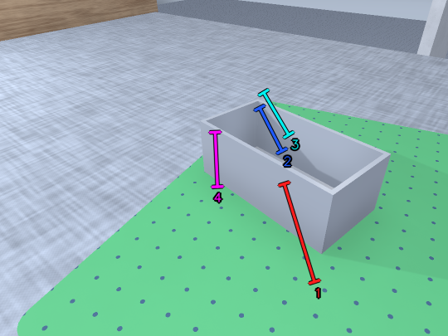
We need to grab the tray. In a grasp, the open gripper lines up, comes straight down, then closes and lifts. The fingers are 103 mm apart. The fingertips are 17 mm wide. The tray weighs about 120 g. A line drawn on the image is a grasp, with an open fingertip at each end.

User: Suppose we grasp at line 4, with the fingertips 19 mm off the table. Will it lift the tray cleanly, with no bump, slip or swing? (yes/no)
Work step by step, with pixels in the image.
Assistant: Open fingertips: [215, 132] and [217, 186]
Way in: clear.
The fingers overlap it by 40 mm from their tips.
They meet a corner or a slope.
That's too steep for friction to hold.
Answer: no
